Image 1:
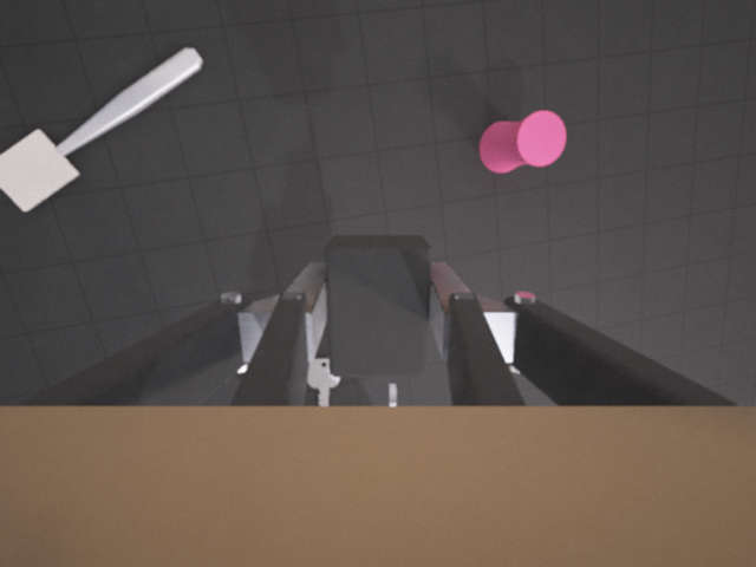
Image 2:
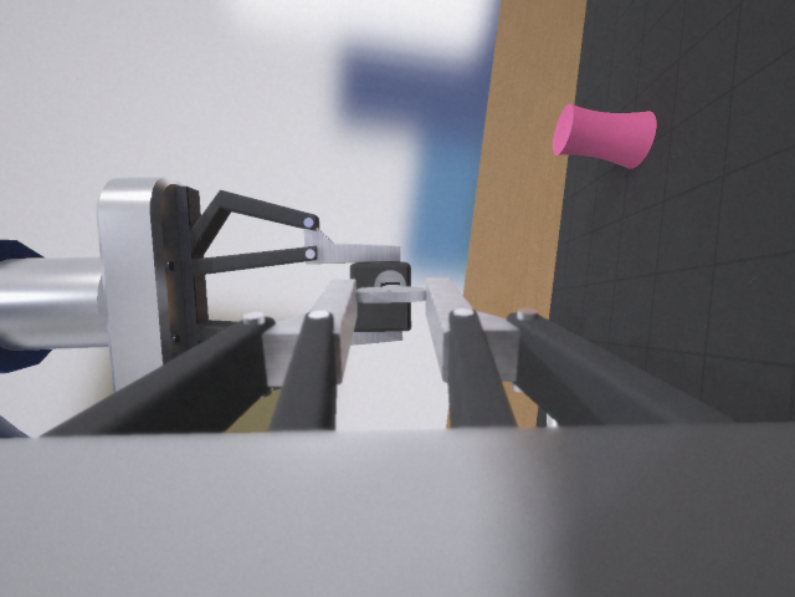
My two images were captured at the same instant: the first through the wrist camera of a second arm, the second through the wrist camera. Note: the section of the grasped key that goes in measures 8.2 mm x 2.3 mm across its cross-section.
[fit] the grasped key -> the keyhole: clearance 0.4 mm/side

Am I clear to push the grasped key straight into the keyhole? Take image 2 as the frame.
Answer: Yes. It's lined up and straight, so push it straight in.
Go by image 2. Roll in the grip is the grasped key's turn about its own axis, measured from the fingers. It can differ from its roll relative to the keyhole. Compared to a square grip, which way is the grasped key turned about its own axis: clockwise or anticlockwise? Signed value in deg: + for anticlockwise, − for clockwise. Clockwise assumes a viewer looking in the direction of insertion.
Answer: 0.0
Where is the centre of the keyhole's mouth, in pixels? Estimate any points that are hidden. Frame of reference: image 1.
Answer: [392, 354]
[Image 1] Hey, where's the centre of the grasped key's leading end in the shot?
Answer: [392, 382]
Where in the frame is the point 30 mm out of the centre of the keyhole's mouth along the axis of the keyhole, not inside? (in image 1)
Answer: [392, 426]
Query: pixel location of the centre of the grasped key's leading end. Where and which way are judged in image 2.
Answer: [390, 287]
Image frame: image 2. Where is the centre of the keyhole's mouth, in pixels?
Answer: [390, 285]
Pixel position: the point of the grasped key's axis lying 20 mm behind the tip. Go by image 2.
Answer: [391, 291]
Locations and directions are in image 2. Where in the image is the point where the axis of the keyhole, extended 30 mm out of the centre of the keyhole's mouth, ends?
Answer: [390, 291]
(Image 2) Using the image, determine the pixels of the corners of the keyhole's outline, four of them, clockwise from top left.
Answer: [380, 282], [400, 282], [400, 289], [380, 289]
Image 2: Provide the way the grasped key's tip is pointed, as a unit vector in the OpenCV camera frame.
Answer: [-0.02, -0.10, 0.99]
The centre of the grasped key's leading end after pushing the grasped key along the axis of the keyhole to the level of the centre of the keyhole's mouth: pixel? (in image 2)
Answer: [390, 285]
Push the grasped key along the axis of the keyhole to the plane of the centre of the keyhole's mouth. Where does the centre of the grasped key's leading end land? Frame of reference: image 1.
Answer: [392, 354]
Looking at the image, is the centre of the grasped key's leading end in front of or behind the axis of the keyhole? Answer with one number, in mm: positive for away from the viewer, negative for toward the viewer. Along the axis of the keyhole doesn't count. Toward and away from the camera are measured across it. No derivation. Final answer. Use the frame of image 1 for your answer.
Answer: 0
